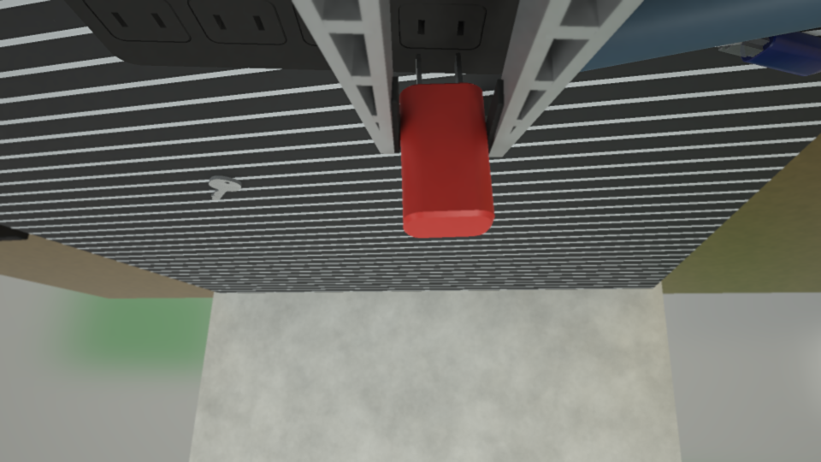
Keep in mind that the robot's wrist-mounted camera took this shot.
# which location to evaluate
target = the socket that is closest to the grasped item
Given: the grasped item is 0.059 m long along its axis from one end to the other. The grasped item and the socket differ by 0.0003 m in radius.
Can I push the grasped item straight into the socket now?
No. Tilt the grasped item's tail end 3.9° left and 3.3° farther from the camera, pivoting on its tip. Move the grasped item 0.9 mm right and 4.8 mm closer to the camera. Then guide it straight in.
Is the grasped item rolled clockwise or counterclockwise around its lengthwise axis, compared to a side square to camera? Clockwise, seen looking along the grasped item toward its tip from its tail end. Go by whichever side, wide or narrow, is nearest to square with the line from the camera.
Clockwise
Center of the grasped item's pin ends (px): (437, 59)
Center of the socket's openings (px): (441, 27)
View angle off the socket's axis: 51.3°
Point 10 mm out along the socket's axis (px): (440, 54)
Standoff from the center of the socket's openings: 8.3 mm
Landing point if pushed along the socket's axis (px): (438, 37)
